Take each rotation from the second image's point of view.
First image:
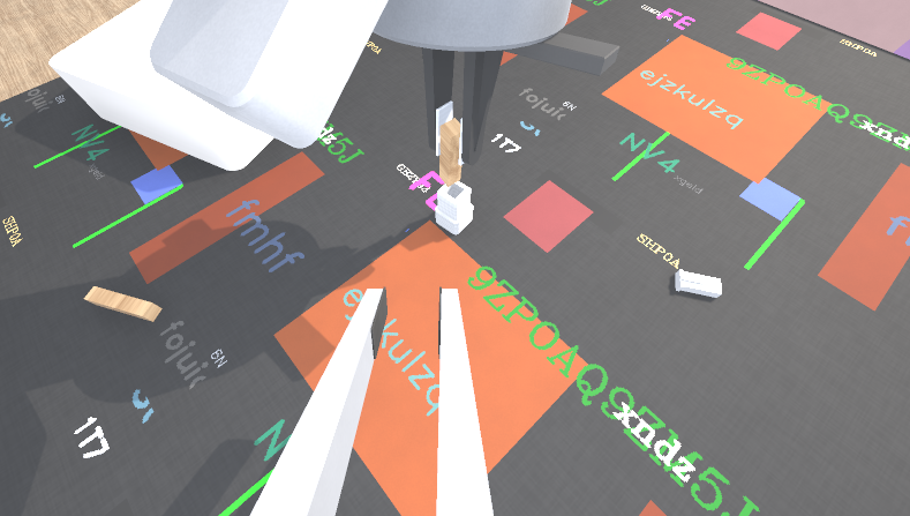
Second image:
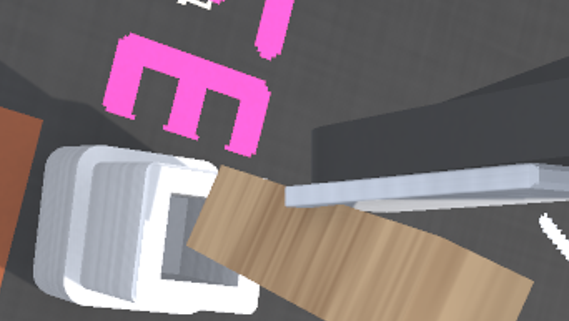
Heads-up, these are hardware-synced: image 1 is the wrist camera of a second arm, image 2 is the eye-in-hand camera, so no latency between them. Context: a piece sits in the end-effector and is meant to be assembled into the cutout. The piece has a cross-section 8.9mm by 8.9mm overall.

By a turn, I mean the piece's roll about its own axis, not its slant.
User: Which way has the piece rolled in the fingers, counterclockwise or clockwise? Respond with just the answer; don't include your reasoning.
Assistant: clockwise
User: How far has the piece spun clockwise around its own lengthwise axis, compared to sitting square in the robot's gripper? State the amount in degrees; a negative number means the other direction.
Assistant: 21
